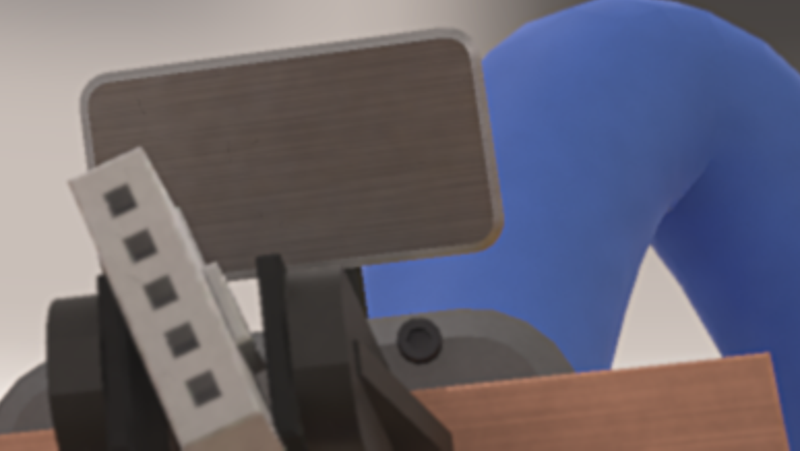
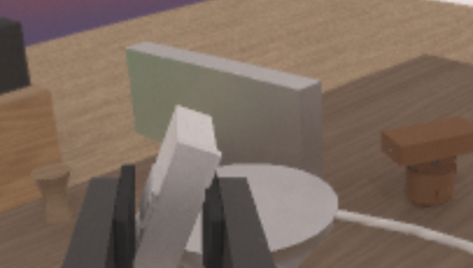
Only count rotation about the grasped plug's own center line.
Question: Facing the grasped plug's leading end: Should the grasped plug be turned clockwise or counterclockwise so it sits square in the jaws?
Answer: Clockwise
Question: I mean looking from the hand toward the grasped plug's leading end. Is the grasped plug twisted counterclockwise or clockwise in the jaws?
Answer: Clockwise
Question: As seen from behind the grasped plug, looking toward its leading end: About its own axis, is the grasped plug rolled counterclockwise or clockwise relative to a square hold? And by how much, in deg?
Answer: 19° clockwise
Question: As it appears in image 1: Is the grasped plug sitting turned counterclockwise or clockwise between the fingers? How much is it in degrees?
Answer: 19° counterclockwise
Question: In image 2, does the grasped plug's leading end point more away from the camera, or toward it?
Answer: Away
